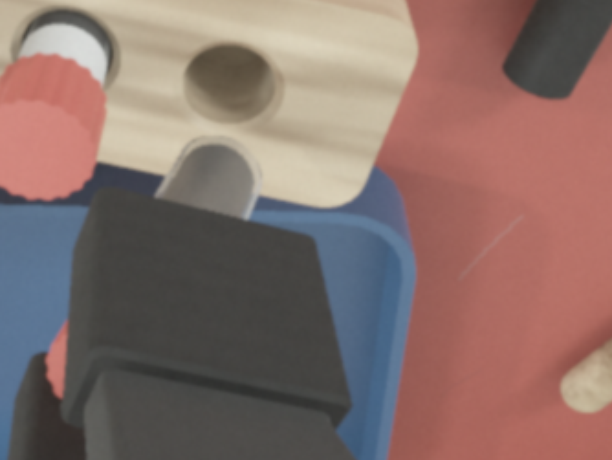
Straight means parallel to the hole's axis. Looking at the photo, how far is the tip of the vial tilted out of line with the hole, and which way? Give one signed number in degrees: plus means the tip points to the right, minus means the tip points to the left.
13.9°
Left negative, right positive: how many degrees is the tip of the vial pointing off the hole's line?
13.9°
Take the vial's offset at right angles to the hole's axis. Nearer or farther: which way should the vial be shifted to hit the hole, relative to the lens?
Nearer
